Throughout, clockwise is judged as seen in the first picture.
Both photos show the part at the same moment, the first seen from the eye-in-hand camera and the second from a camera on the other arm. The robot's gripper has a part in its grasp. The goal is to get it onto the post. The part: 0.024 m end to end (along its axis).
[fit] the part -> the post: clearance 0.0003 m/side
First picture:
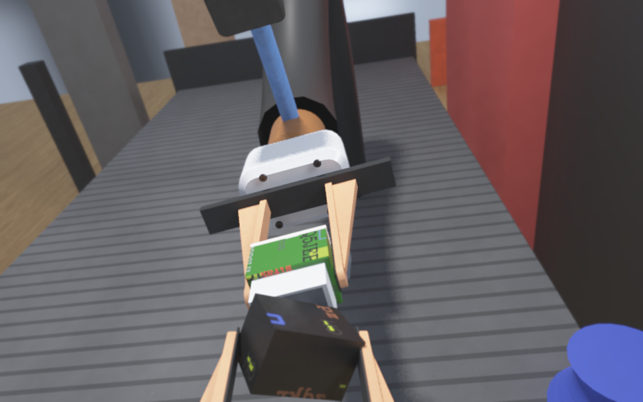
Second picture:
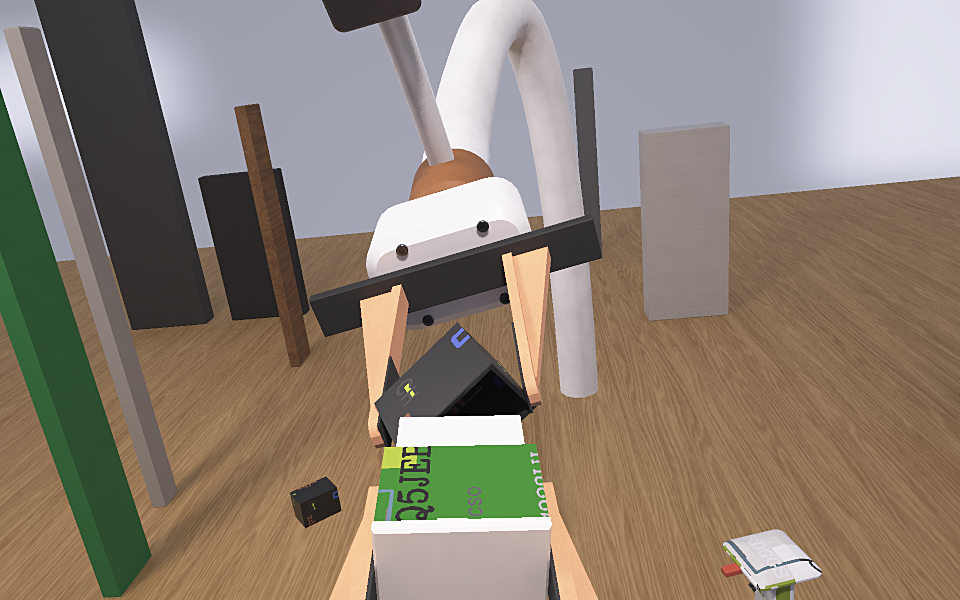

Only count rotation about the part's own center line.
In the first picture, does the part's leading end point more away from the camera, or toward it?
Away
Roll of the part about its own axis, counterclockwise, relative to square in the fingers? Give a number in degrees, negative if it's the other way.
-21
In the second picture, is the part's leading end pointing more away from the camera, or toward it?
Toward
